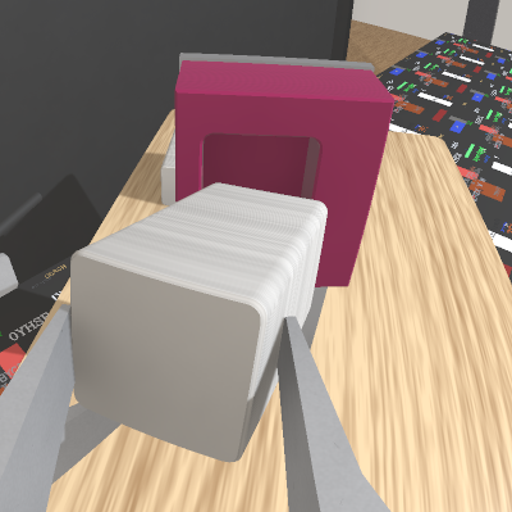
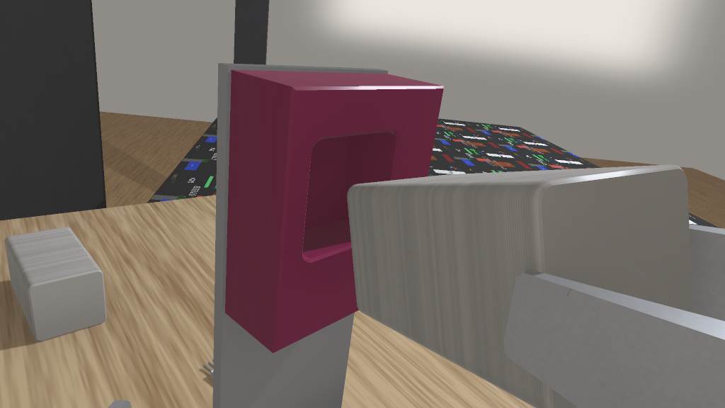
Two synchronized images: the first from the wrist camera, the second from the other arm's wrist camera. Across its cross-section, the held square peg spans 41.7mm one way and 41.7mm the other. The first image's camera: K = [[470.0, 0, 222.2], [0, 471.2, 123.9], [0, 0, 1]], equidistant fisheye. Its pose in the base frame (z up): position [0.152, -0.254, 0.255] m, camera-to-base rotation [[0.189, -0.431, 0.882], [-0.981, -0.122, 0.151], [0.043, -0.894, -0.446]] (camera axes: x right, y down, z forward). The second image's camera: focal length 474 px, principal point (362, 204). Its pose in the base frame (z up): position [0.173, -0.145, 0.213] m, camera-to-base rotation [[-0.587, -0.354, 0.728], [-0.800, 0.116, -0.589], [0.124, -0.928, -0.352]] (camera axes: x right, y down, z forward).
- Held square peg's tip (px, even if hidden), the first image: (260, 249)
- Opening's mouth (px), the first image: (258, 187)
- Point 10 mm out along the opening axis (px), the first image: (259, 202)
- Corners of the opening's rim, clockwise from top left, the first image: (202, 134), (321, 139), (306, 232), (200, 229)
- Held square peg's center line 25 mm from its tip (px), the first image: (237, 275)
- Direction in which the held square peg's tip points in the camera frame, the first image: [0.34, -0.07, 0.94]
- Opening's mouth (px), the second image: (353, 194)
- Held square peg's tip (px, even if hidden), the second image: (407, 241)
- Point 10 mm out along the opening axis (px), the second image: (374, 203)
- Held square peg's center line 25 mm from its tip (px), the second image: (452, 250)
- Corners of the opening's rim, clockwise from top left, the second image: (314, 141), (400, 131), (384, 234), (303, 263)
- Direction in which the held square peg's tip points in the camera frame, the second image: [-0.43, -0.03, 0.90]
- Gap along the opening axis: 26.5 mm
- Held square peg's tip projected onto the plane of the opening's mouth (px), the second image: (351, 214)
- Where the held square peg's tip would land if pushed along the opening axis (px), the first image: (256, 204)
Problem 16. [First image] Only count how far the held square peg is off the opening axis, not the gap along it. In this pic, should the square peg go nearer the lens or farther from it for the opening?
Nearer
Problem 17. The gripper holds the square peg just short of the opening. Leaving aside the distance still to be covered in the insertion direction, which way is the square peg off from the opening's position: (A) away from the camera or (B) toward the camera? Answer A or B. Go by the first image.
A
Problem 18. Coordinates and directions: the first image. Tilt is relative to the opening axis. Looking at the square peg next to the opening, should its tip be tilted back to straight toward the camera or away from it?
Its tip should be tilted back toward the camera.
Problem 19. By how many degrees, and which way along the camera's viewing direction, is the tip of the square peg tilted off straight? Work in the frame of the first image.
25° away from the camera
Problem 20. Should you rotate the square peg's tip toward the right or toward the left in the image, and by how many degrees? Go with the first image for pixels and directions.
Toward the left, 17°
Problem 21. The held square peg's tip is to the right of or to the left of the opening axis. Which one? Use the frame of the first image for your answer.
Left
